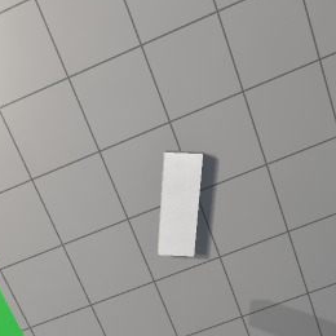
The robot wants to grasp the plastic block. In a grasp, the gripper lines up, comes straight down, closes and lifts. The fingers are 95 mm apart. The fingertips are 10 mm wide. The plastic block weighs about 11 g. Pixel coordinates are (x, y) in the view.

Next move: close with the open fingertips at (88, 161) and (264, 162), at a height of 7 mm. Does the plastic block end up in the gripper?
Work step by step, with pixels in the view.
Way in: clear.
The fingers overlap it by 4 mm from their tips.
Width at the pads: 19 mm
Once gripped, the pads press on it head-on.
Weight: about 11 g
Center of mass: (179, 204), 24 mm horizontally from the middle of where it's gripped
The pads can hold that.
Answer: Yes
